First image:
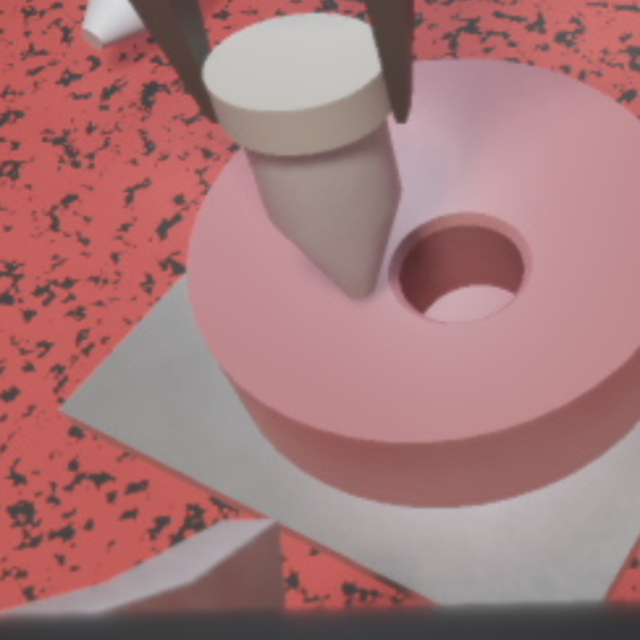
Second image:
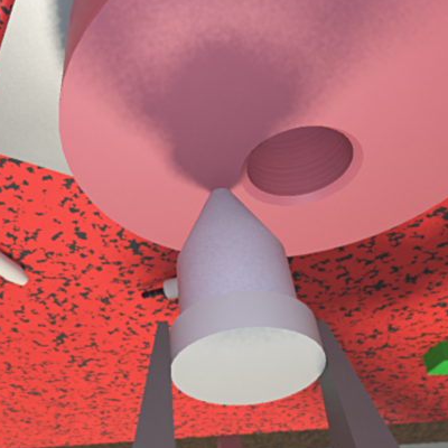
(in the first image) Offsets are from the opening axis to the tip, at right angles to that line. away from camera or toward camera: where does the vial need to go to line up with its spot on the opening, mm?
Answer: away from camera, 0.8 mm
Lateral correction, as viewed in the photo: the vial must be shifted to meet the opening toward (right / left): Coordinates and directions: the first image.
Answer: Right
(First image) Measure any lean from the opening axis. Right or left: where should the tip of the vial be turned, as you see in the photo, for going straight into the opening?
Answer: right
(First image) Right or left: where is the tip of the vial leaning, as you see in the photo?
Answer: left
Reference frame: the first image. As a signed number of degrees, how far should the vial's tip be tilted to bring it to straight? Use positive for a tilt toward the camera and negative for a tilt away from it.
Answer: -9°
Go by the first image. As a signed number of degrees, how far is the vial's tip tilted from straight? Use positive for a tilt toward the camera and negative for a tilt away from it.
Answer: +9°
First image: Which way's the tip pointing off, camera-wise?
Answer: Toward the camera.
